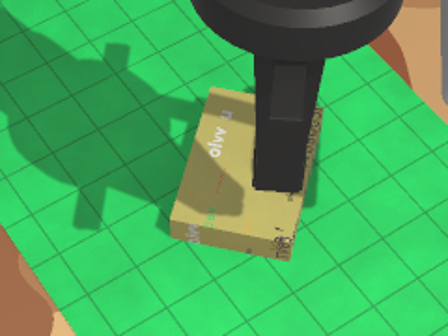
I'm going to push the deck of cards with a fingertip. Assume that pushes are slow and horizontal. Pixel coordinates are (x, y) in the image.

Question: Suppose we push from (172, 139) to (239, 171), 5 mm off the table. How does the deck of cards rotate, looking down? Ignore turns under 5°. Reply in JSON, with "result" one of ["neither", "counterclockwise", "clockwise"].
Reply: {"result": "neither"}

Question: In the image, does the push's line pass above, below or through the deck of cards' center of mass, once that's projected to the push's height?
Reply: Through it

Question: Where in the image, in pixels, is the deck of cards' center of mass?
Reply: (249, 171)
